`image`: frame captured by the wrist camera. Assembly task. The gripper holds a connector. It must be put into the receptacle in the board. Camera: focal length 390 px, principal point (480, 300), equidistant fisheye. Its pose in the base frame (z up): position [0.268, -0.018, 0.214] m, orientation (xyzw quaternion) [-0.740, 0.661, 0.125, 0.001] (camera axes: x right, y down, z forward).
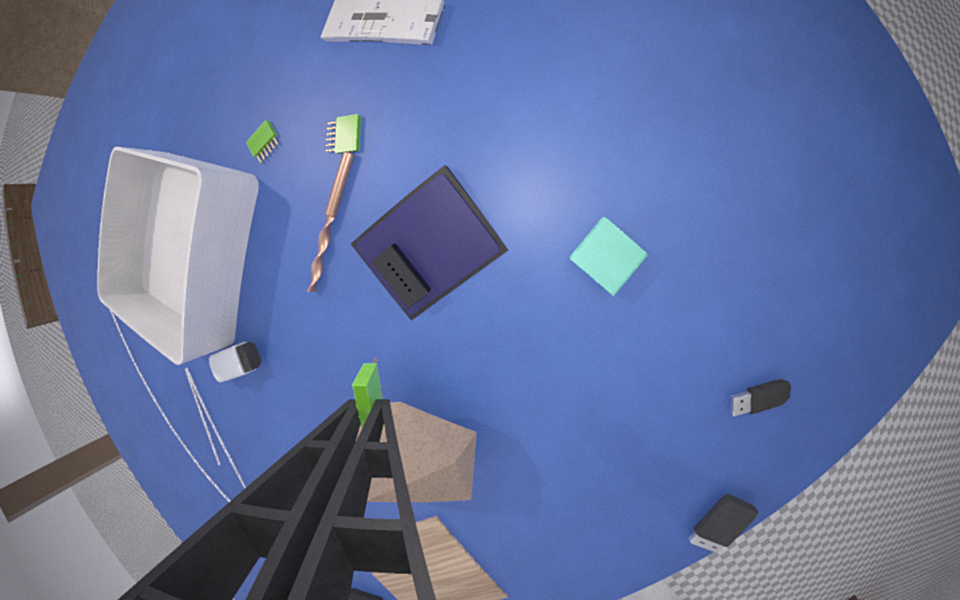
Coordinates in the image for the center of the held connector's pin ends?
(379, 381)

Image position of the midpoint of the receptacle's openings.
(399, 277)

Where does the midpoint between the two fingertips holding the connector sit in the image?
(370, 404)

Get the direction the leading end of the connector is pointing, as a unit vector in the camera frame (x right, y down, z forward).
[-0.03, -0.29, 0.96]

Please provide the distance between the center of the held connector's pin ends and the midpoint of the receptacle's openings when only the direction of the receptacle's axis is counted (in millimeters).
75 mm

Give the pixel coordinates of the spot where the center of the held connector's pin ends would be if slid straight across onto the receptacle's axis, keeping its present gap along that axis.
(338, 330)

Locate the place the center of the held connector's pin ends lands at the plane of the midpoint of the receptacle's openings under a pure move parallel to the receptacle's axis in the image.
(425, 312)

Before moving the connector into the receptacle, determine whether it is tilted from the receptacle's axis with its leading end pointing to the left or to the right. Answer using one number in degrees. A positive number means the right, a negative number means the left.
-6.5

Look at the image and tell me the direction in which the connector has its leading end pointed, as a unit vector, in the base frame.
[0.11, 0.22, -0.97]

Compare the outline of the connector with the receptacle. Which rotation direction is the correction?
Counterclockwise

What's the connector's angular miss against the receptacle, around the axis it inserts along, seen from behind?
34.9 degrees clockwise

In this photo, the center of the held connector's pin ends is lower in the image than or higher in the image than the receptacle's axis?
Lower

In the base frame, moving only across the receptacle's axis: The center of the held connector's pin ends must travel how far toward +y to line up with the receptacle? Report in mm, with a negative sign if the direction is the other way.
+14

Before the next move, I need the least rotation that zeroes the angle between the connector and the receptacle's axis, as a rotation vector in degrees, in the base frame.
[-6, -1, -1]
